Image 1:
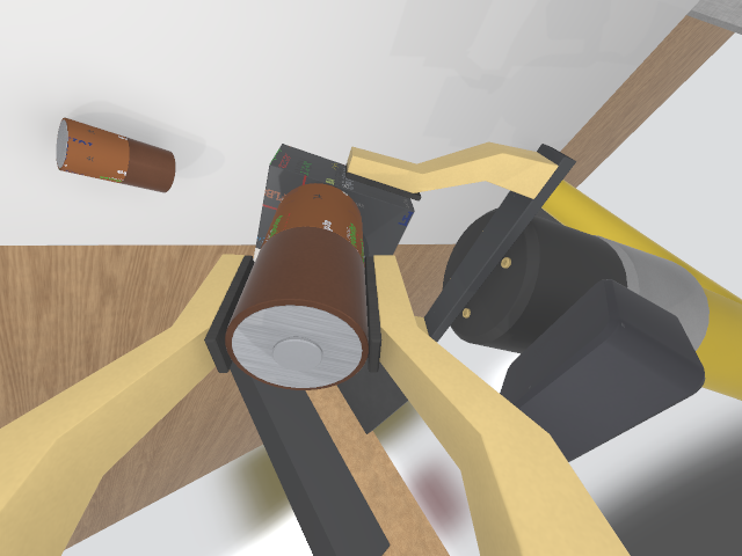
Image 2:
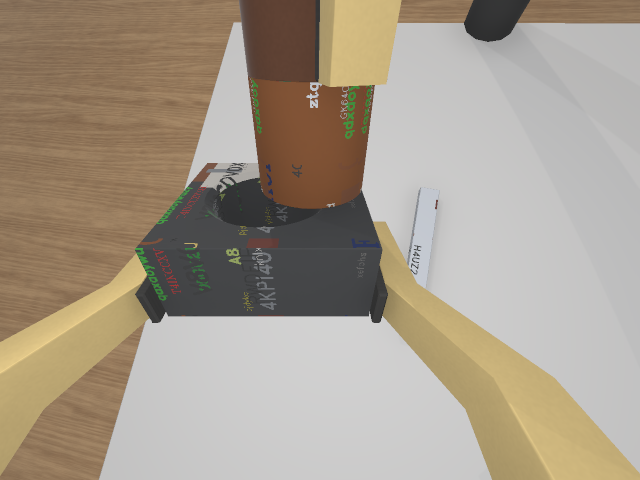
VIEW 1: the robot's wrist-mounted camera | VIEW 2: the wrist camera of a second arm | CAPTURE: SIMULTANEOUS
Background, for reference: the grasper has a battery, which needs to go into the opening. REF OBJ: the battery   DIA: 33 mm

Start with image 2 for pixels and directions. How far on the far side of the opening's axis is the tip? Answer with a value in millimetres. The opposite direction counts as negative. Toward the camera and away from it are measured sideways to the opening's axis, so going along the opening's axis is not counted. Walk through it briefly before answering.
Image 2: tip at (311, 184), opening at (269, 193)
Image 1: tip at (319, 224), opening at (321, 253)
Let g be the gap along the axis, d the offset away from image 2's camera, and s the offset to the right in image 2
s ≈ 13.9 mm
In image 2 it looks 1.7 mm out along the axis: 0.9 g + 0.44 d - 0.04 s = 1.7
In image 1 it looks -2.4 mm across the axis (right is positive): -1.0 d + 0.07 s = -2.4
Solving: g = 0.9 mm, d = 3.4 mm
Answer: 3.4
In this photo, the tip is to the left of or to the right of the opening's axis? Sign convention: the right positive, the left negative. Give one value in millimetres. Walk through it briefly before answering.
Tip at (311, 184), opening at (269, 193)
Gap along the axis ≈ 0.8 mm
Pushed straight in, it lands at (311, 186)
Its miss has a component of 42.7 px to the right
Scale that way ≈ 3.07 px/mm
Offset = 42.7 / 3.07 = 13.9 mm
Answer: 13.9
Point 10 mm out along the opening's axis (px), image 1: (320, 268)
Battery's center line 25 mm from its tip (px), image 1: (313, 261)
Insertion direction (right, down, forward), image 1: [-0.02, -0.62, 0.78]
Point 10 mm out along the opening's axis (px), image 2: (265, 162)
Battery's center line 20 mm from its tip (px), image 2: (311, 120)
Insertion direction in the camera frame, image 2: [0.00, 0.80, 0.60]
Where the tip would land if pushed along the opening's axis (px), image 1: (319, 223)
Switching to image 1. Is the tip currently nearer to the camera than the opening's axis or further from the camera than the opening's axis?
Nearer
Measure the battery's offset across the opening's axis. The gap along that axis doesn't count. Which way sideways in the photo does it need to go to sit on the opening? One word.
right
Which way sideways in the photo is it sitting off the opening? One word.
left
